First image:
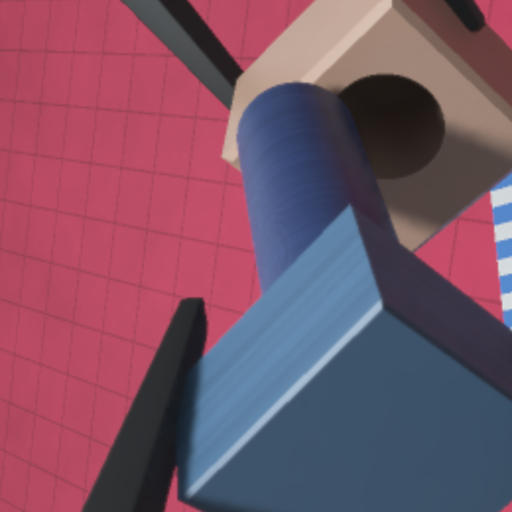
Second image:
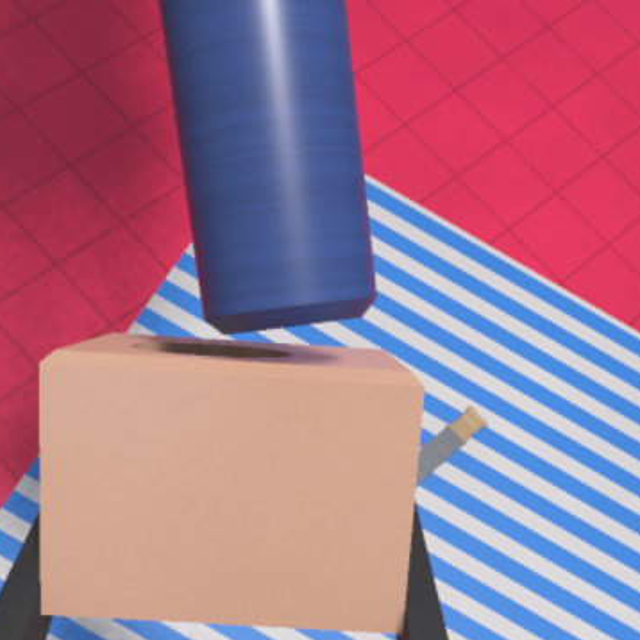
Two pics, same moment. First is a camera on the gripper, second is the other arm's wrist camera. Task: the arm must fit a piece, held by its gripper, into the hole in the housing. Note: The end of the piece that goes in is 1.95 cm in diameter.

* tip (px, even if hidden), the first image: (295, 134)
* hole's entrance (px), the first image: (386, 128)
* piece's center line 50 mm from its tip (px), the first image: (338, 293)
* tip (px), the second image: (292, 326)
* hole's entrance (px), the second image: (212, 349)
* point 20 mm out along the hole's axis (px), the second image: (218, 178)
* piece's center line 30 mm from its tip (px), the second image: (256, 38)
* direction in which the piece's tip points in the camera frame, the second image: [0.12, 0.97, 0.20]
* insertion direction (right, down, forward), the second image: [-0.06, 0.97, 0.25]
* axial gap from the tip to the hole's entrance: 4 mm
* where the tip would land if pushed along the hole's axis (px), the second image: (290, 362)
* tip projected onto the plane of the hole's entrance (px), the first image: (297, 122)
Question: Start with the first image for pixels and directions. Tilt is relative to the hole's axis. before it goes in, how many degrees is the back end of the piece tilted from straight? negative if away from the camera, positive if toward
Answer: +6°
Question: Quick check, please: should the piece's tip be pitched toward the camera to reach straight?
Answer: Yes
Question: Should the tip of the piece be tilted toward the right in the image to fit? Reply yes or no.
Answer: yes
